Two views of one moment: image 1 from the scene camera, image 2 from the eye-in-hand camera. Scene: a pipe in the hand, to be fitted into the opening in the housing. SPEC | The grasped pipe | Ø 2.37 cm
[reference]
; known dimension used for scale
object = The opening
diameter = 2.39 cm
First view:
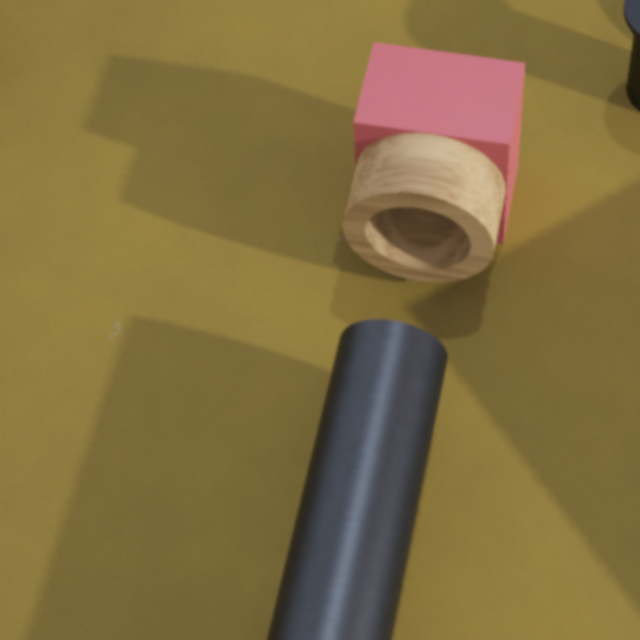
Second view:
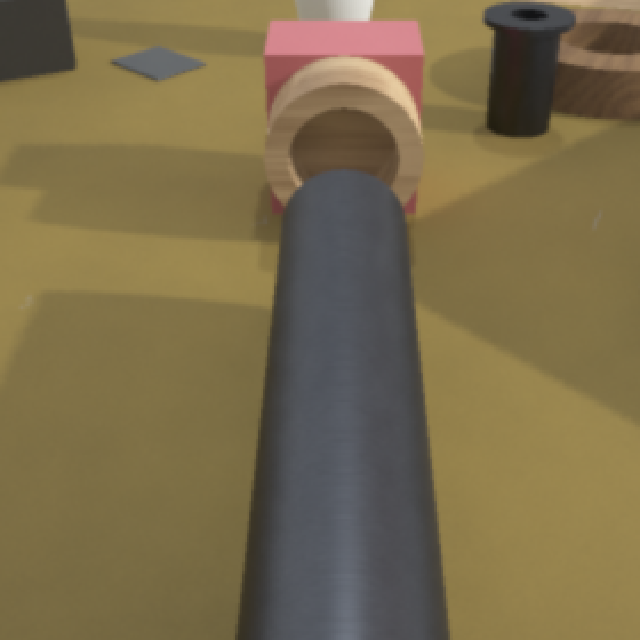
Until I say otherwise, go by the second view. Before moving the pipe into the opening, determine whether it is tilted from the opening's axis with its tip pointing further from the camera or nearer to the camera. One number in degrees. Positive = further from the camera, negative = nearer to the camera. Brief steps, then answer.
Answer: If it were straight, the pipe would be seen about 29° from end-on
It's seen about 29° from end-on
Its rear end leans 29 - 29 = 0°
=> 0

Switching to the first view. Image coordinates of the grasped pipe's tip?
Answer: (393, 349)

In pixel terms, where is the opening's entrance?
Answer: (418, 238)

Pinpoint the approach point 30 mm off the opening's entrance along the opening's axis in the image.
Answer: (393, 352)

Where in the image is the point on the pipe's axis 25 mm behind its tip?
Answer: (370, 452)

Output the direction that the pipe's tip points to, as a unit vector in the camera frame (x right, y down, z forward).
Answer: [0.18, -0.79, 0.58]

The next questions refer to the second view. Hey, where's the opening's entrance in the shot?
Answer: (344, 160)

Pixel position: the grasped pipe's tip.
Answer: (344, 226)

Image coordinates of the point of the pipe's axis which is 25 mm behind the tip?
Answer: (343, 298)

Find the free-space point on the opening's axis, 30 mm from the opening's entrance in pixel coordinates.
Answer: (344, 229)

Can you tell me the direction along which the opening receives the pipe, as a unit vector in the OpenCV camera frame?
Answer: [0.00, -0.58, 0.81]

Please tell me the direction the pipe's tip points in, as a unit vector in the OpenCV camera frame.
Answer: [0.00, -0.58, 0.81]

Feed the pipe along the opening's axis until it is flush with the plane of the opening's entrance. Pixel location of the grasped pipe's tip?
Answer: (343, 160)

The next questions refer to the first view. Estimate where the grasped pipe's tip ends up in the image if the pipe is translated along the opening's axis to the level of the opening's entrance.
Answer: (417, 238)
